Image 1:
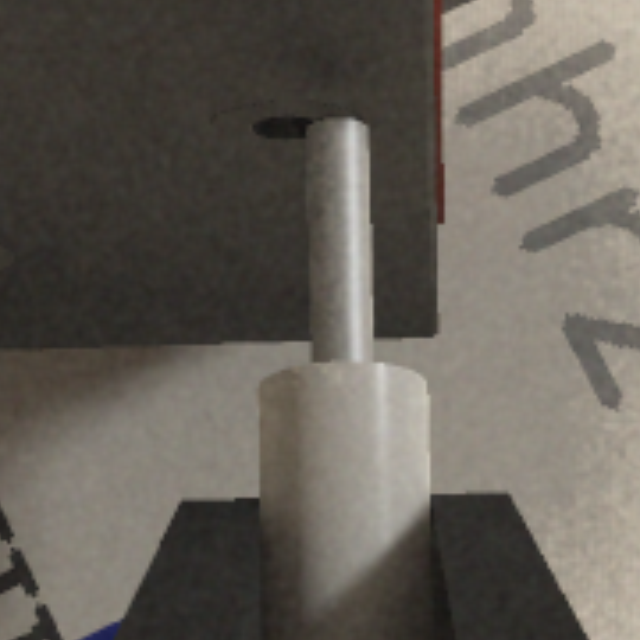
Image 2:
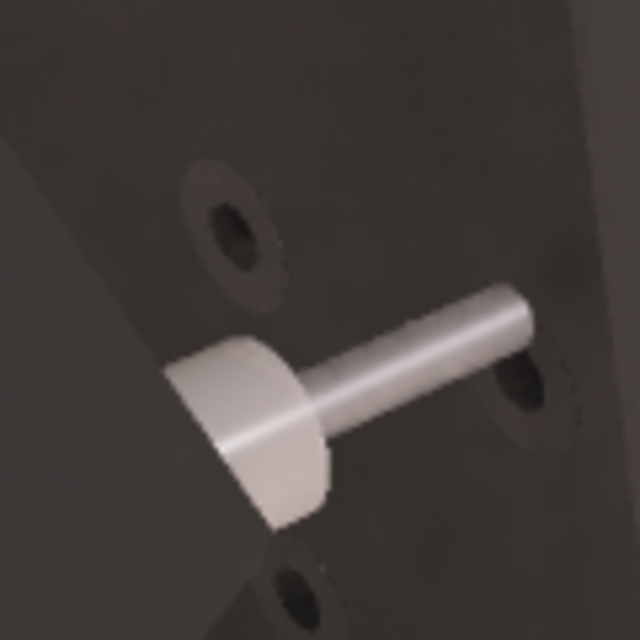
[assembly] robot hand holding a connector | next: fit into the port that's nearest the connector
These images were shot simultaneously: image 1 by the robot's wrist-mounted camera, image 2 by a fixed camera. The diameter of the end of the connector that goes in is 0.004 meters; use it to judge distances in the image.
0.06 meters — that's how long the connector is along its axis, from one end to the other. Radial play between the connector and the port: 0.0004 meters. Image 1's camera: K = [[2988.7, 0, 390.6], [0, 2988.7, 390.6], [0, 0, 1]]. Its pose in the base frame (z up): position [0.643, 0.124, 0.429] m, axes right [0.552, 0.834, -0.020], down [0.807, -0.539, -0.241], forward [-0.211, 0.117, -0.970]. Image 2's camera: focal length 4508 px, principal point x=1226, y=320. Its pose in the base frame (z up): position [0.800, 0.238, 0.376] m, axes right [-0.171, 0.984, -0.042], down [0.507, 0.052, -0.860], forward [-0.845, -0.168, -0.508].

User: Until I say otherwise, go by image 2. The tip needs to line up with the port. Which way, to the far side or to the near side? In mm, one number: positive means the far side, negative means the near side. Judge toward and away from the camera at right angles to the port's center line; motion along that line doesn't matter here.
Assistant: 6.8
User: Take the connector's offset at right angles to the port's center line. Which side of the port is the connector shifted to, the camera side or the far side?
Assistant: The camera side, 6.8 mm.
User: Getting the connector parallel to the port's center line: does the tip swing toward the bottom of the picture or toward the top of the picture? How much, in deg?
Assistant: 3° up
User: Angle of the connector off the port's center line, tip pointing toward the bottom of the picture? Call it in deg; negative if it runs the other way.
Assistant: 3
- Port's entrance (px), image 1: x=287, y=127
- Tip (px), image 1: x=337, y=121
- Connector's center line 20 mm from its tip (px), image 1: x=343, y=417
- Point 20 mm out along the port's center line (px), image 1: x=292, y=416
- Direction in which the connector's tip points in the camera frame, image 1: [-0.02, -0.96, 0.29]
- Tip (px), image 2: x=518, y=312
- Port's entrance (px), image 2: x=518, y=376
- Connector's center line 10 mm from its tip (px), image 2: x=382, y=374
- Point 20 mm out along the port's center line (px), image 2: x=249, y=520
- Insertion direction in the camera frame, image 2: [0.67, -0.40, 0.63]
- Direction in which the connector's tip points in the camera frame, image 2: [0.67, -0.35, 0.65]
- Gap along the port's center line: 2.0 mm
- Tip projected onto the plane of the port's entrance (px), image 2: x=544, y=298
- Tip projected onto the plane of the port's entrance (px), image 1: x=336, y=92
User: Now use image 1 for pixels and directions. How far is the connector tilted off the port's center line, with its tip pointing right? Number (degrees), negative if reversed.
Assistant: 0
